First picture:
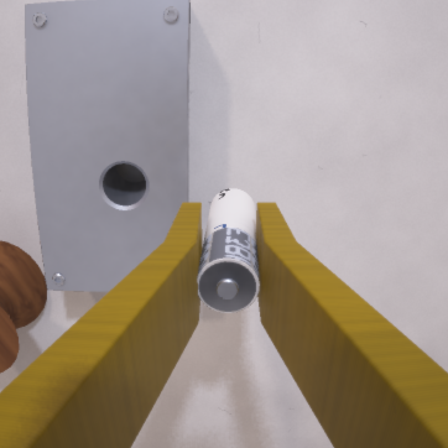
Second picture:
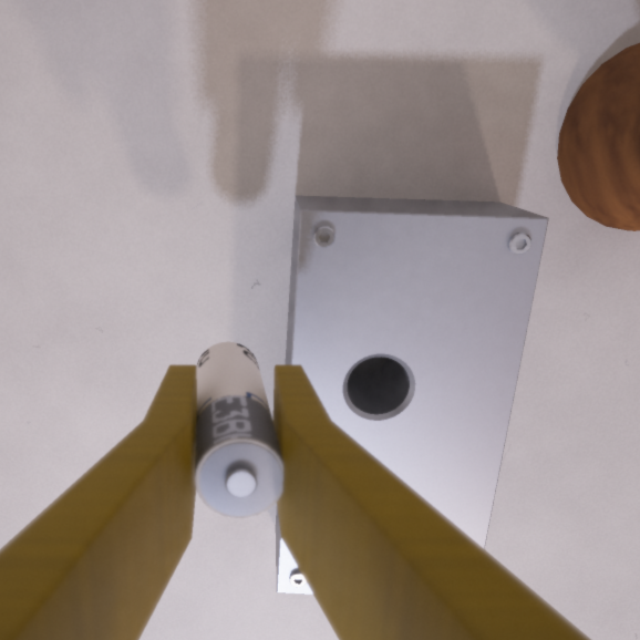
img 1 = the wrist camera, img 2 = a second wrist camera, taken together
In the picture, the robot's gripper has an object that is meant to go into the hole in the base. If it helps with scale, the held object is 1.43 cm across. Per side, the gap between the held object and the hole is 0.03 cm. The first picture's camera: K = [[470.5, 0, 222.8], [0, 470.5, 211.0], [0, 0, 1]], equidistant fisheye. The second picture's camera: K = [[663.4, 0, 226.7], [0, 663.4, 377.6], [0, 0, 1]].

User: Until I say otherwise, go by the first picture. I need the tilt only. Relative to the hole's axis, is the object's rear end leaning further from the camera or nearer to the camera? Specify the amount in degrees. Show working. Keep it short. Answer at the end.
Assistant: If it were straight, the object would be seen about 20° from end-on
It's seen about 20° from end-on
Its rear end leans 20 - 20 = 0°
So: 0°
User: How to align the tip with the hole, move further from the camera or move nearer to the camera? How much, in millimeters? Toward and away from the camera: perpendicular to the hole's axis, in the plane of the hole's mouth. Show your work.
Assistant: The first picture: tip at [232, 209], hole at [123, 186]
The second picture: tip at [227, 371], hole at [378, 387]
Let g be the gap along the axis, d the offset away from the first picture's camera, and s the offset to the right in the first picture
s ≈ 36.1 mm
In the first picture it looks -8.3 mm out along the axis: 0.33 g + 0.88 d - 0.33 s = -8.3
In the second picture it looks -16.0 mm out along the axis: 0.4 g - 0.77 d - 0.5 s = -16.0
Solving: g = 7.6 mm, d = 1.3 mm
So: Nearer, 1.3 mm
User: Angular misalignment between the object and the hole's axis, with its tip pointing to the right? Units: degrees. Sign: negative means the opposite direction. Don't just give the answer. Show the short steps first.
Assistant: Tip at [232, 209]
50 mm back along its center line: [227, 287]
If it were straight, that would be at [250, 286]
The difference has a component of 21.8 px to the left
At about 4.45 px/mm, that's 21.8 / 4.45 = 4.9 mm
Its rear end leans asin(4.9 / 50) = 6° that way, so its tip points to the right
So: 6
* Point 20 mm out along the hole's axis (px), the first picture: [114, 206]
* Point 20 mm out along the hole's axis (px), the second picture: [393, 423]
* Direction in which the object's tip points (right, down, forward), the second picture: [-0.04, -0.35, 0.94]
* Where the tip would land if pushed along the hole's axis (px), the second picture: [229, 360]
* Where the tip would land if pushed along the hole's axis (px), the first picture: [231, 201]
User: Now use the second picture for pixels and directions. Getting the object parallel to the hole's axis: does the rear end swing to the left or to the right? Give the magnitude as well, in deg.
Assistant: Left, 6°
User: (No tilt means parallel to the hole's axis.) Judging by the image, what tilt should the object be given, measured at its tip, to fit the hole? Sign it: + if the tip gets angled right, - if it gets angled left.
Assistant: 6°
